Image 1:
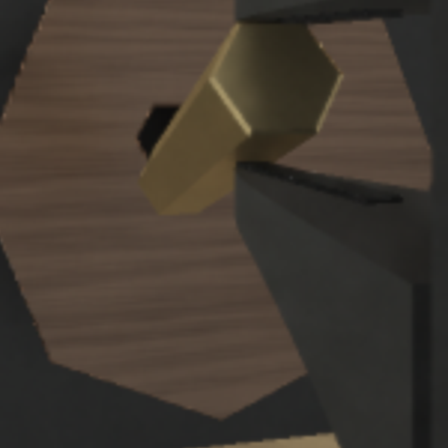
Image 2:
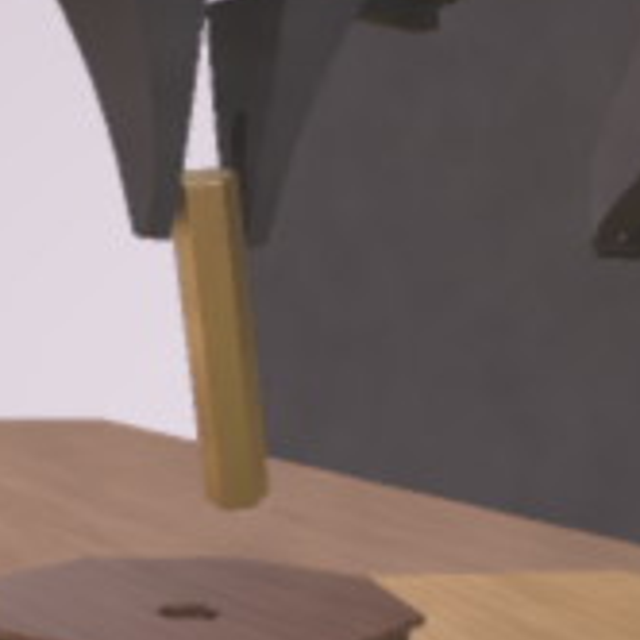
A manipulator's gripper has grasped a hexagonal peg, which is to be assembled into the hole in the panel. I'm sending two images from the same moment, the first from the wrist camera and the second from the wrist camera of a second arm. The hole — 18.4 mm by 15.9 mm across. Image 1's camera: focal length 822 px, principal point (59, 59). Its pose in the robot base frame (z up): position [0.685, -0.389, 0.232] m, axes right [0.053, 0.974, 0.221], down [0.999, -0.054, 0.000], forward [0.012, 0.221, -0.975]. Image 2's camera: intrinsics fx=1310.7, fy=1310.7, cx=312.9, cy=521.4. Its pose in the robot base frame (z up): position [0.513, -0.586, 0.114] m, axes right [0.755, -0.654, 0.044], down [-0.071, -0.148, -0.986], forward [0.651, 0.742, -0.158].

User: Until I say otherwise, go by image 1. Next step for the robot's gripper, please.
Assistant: Tilt the hexagonal peg's tail end 13° toward the bottom of the picture and 17° further from the camera, pivoting on its leading end. Move the hexagonal peg 9.3 mm toward the top of the picture and 8.7 mm further from the camera. Then push it straight in.
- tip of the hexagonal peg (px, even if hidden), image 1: (174, 181)
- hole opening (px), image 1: (172, 137)
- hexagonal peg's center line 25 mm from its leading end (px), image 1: (195, 160)
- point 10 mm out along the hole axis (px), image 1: (187, 141)
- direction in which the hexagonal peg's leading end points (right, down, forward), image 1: [-0.02, 0.30, 0.96]
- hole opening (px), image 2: (189, 611)
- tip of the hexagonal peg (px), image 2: (237, 497)
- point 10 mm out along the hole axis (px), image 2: (190, 573)
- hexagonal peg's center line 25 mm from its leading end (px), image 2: (227, 406)
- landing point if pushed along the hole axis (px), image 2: (233, 618)
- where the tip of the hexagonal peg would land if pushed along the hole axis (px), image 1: (130, 163)
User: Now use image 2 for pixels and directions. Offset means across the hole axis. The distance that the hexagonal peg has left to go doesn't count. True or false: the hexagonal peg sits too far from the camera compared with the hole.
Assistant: False
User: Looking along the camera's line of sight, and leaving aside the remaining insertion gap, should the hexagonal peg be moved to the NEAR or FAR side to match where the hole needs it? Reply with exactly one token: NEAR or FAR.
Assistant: FAR
